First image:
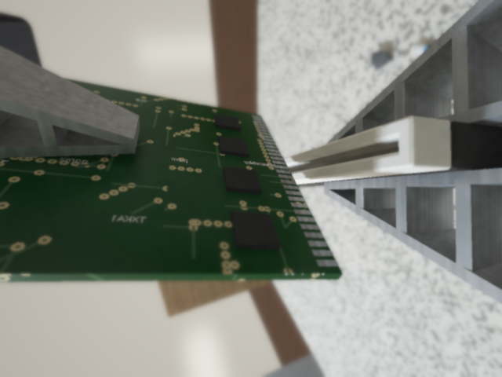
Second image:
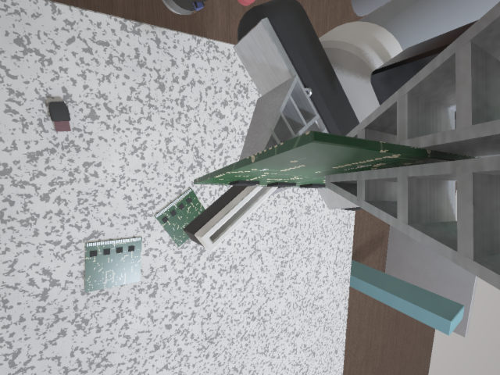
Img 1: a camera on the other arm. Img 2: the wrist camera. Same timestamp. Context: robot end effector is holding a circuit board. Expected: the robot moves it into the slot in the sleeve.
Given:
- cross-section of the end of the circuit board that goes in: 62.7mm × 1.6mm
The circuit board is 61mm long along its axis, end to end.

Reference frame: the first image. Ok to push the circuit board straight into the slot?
No. Swing the circuit board's tail end 5 degrees down in the image, pivoting on its leading end. Turn it 40 degrees counterclockwise, as seen from its tail end. Then push it straight in.

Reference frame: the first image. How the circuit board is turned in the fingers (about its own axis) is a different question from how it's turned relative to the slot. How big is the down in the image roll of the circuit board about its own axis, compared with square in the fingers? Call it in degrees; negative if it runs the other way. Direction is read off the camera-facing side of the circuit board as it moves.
0
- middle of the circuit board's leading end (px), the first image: [286, 167]
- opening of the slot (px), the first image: [293, 167]
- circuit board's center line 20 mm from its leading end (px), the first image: [207, 157]
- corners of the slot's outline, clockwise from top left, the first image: [255, 173], [391, 138], [391, 152], [255, 179]
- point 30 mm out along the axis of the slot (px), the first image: [169, 162]
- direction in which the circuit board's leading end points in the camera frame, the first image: [0.95, 0.10, 0.29]
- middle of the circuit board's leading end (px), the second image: [272, 184]
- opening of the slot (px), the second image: [269, 185]
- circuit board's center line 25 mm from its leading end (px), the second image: [314, 177]
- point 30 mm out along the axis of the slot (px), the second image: [325, 182]
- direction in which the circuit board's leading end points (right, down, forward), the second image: [-0.45, 0.08, 0.89]
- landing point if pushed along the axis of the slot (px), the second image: [269, 185]
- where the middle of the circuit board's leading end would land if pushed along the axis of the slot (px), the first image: [293, 168]
